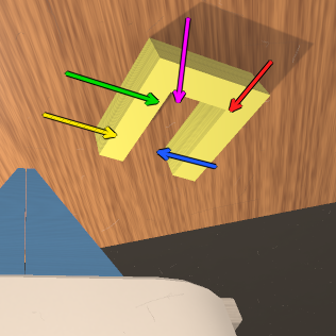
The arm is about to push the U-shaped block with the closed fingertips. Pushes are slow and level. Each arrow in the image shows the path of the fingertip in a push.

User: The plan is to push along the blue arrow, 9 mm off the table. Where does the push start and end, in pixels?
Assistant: From (214, 166) to (159, 152)

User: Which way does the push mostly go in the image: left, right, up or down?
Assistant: left

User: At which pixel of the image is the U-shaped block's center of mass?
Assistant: (178, 107)

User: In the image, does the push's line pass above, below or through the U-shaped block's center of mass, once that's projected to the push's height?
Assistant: Below it

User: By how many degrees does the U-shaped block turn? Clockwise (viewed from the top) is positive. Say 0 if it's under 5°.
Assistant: 27
